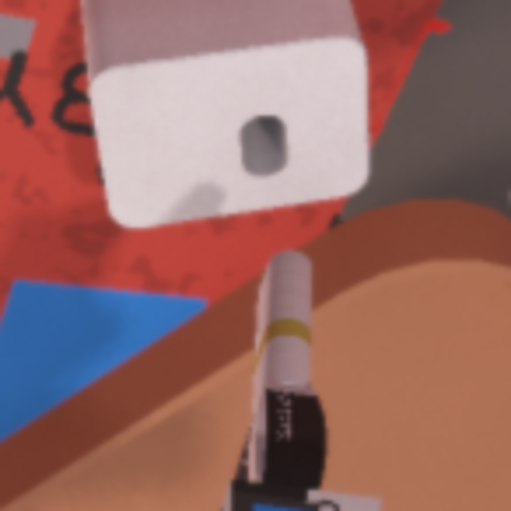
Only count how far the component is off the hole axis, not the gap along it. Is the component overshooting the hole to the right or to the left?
left

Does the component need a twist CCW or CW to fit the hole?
It needs a 16° twist CCW.

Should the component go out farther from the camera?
Yes

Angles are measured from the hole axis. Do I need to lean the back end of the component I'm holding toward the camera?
No.

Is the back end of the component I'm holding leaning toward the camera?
Yes.

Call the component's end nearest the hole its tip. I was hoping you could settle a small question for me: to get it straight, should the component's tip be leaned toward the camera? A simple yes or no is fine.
Yes

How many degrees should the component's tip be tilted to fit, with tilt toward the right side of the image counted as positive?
-10°

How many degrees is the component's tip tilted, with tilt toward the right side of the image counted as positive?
10°

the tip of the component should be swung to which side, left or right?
left
